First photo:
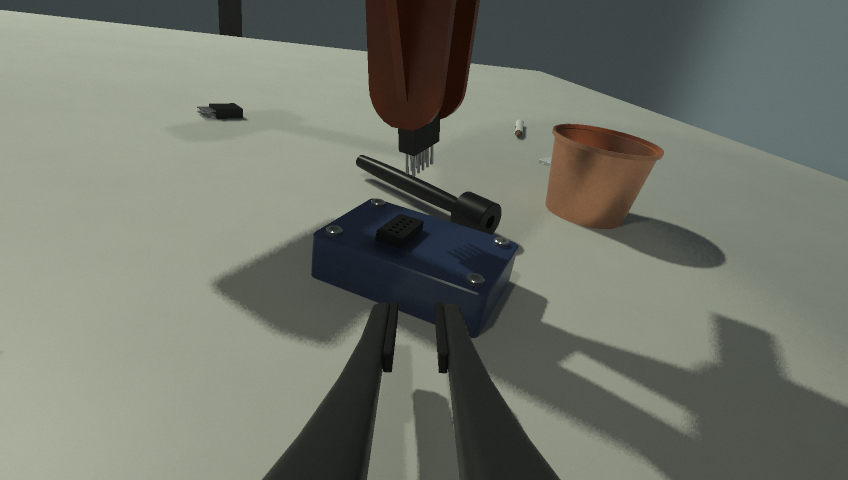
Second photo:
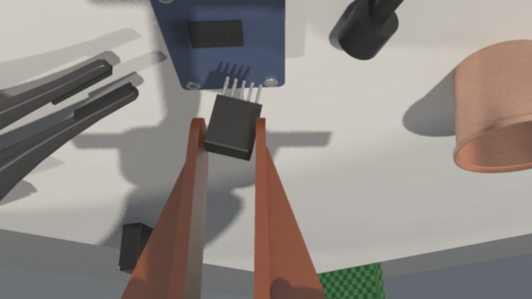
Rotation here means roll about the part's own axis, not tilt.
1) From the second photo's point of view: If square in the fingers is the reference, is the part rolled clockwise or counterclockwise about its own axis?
Clockwise
